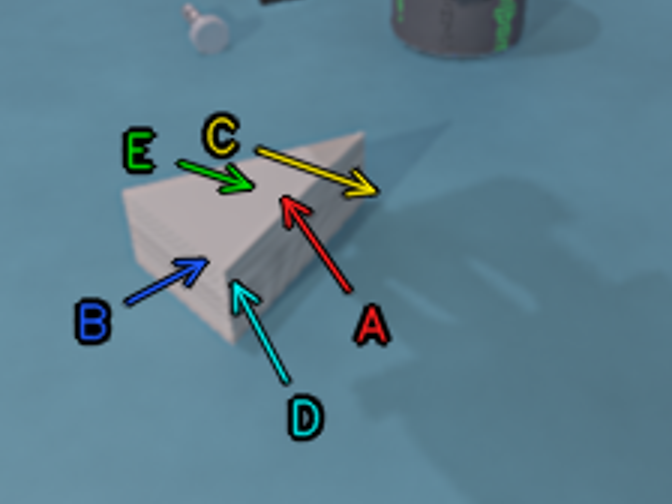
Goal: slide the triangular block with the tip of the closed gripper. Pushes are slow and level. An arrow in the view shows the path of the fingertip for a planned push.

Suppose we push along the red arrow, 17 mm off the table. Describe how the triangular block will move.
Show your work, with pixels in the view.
The push goes from [348, 290] to [285, 199].
In the view, it goes mostly up.
The center of mass is at [246, 229].
The push's line passes right of the center of mass.
Pushing up, right of the center of mass, turns it counterclockwise.
Answer: It slides, and turns counterclockwise by about 25° (seen from above).
